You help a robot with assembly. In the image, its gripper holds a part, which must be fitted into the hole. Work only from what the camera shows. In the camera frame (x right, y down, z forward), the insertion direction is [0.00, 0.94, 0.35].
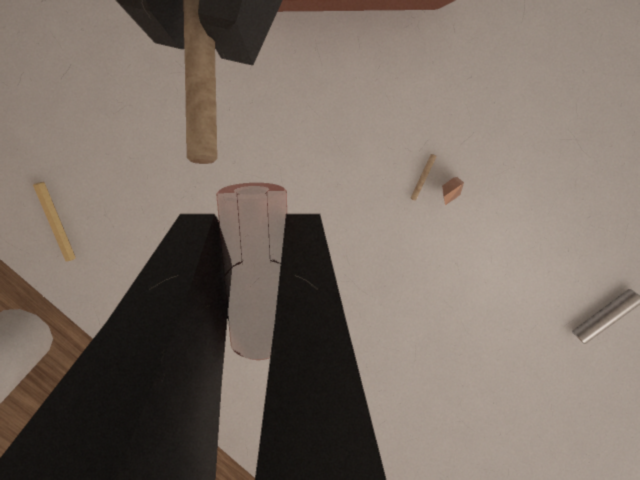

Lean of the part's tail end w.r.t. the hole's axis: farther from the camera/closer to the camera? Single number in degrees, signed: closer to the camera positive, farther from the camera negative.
-22
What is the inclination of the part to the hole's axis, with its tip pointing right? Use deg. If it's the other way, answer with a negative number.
-3
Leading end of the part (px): [202, 161]
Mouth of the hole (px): [251, 190]
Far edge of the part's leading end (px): [202, 163]
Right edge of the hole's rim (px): [267, 189]
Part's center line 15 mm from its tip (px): [200, 74]
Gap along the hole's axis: 5.0 mm
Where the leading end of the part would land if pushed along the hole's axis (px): [205, 190]
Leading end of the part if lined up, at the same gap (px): [250, 161]
